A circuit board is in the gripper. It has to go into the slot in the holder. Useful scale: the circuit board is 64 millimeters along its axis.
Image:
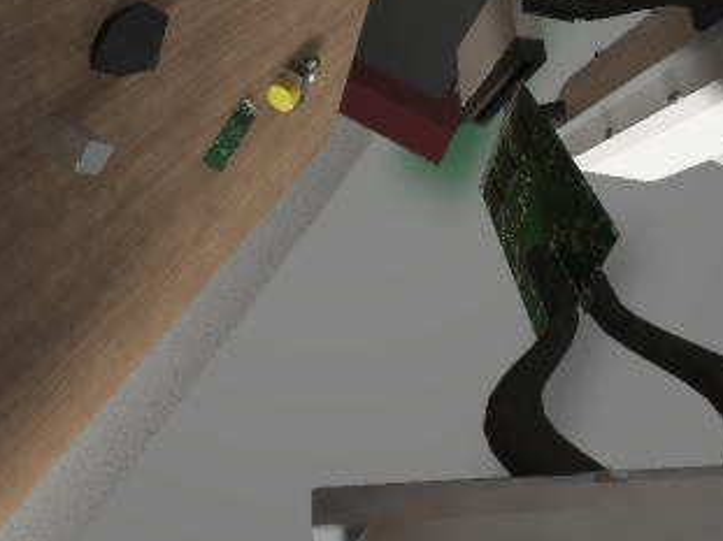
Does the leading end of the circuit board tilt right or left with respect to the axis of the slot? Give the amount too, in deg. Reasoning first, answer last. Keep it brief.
Leading end at [499, 136]
30 mm back along its center line: [529, 199]
If it were straight, that would be at [508, 224]
The difference has a component of 23.1 px right
At about 3.45 px/mm, that's 23.1 / 3.45 = 6.7 mm
Its back end leans asin(6.7 / 30) = 13° that way, so its leading end points left
Answer: left, 13°
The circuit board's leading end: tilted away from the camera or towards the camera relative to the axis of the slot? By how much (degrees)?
away, 28°
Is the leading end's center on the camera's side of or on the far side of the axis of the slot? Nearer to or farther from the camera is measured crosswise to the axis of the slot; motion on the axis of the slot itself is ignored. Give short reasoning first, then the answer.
Leading end at [499, 136], slot at [499, 96]
Gap along the axis ≈ 13.2 mm
Pushed straight in, it lands at [495, 101]
Its miss has a component of 4.6 px away from the camera
Scale that way ≈ 1.2 px/mm
Offset = 4.6 / 1.2 = 3.8 mm
Answer: far side
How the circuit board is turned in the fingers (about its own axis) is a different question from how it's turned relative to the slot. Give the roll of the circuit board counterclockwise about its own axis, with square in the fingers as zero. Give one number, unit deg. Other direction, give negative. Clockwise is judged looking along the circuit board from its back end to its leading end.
-9
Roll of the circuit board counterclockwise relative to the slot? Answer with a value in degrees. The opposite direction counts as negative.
-1
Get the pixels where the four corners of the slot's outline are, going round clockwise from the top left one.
[524, 62], [535, 63], [479, 123], [471, 122]
